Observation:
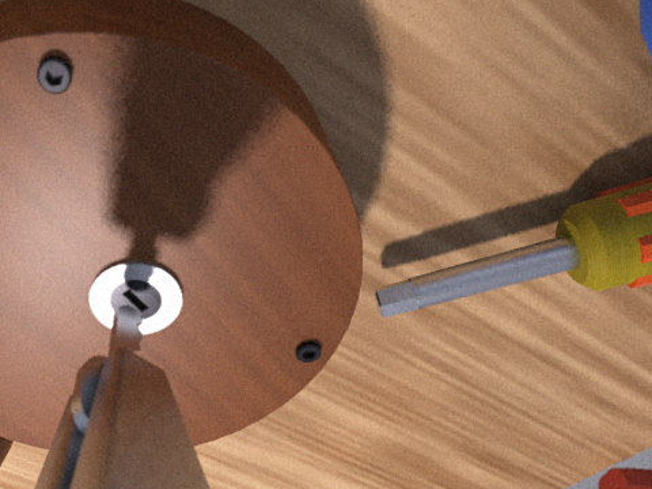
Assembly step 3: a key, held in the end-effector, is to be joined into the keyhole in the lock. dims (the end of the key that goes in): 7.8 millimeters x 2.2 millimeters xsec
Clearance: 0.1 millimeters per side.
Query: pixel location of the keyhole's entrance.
[135, 300]

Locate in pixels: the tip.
[129, 309]

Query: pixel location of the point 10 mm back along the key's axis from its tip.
[127, 335]

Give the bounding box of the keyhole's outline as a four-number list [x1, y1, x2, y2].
[121, 289, 149, 312]

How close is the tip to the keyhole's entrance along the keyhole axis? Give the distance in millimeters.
5.0 mm

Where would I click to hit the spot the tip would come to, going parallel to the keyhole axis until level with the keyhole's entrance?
[130, 297]

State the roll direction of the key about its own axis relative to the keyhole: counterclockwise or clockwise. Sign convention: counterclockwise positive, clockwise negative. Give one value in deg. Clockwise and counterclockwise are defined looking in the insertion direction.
11

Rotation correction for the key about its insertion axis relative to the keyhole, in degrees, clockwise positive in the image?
+11

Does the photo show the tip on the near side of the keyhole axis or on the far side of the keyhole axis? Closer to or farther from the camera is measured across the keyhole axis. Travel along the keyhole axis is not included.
Near side

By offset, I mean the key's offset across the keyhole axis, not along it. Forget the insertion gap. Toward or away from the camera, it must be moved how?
Away from the camera

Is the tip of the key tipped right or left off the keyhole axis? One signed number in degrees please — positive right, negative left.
1

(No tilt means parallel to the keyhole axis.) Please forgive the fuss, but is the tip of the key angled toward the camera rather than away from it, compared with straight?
No
